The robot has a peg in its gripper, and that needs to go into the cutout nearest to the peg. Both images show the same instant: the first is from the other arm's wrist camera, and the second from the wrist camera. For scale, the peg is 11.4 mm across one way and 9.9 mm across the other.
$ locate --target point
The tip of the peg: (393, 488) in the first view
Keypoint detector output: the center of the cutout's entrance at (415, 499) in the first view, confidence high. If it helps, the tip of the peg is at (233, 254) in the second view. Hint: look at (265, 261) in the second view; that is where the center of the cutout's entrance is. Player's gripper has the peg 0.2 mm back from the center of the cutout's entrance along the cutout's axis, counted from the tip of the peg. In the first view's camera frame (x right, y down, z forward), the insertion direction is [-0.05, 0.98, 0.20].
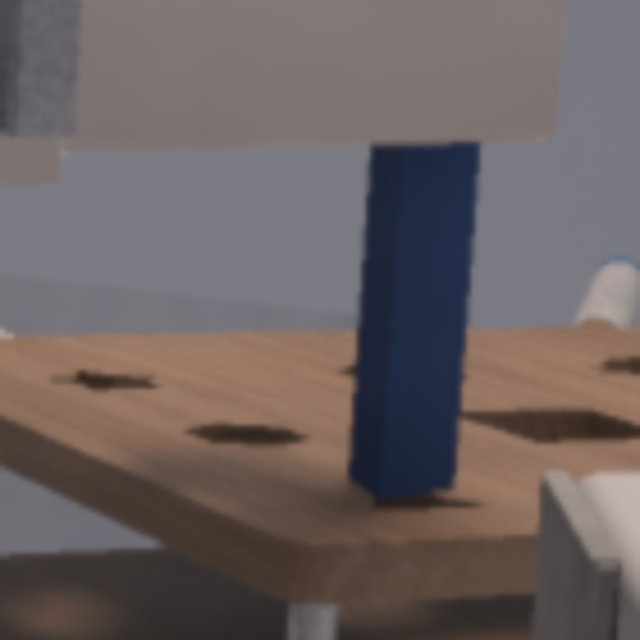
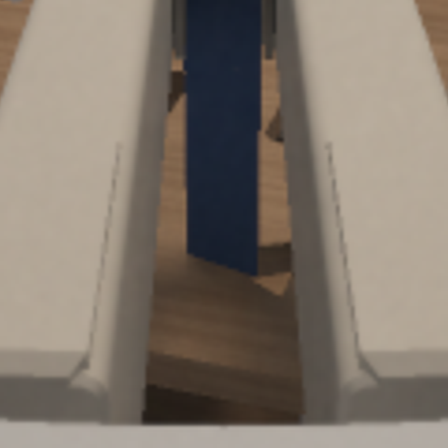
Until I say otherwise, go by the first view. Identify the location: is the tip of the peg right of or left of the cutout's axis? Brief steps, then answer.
Lower end at (393, 488), cutout at (415, 499)
Gap along the axis ≈ 0.2 mm
Pushed straight in, it lands at (393, 490)
Its miss has a component of 22.9 px left
Scale that way ≈ 9.87 px/mm
Offset = 22.9 / 9.87 = 2.3 mm
Answer: Left
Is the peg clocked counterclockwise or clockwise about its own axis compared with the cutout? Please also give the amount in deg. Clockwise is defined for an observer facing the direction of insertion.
Counterclockwise, 17 degrees
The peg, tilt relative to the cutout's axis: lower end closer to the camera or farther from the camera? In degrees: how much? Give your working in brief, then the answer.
If it were straight, the peg would be seen about 79° from end-on
It's seen about 79° from end-on
Its top leans 79 - 79 = 0°
Answer: 0 degrees
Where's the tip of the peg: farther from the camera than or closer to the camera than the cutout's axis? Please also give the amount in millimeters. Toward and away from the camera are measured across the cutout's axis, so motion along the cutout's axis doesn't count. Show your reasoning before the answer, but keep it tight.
The first view: lower end at (393, 488), cutout at (415, 499)
The second view: lower end at (233, 254), cutout at (265, 261)
Let g be the gap along the axis, d the offset away from the first view's camera, and s the offset to the right in the first view
s ≈ -2.3 mm
In the first view it looks 0.9 mm out along the axis: 0.98 g + 0.19 d = 0.9
In the second view it looks -4.6 mm across the axis (right is positive): -0.7 d + 0.71 s = -4.6
Solving: g = 0.1 mm, d = 4.2 mm
Answer: Farther, 4.2 mm
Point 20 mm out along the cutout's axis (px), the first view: (430, 303)
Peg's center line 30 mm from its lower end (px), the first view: (414, 197)
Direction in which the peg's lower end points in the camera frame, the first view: [-0.05, 0.98, 0.20]
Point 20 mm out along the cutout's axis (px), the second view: (268, 139)
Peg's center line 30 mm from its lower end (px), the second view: (234, 67)
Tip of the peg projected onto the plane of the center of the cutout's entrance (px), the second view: (233, 255)
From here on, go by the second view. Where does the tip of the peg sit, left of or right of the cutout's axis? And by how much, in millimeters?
Left, 4.5 mm
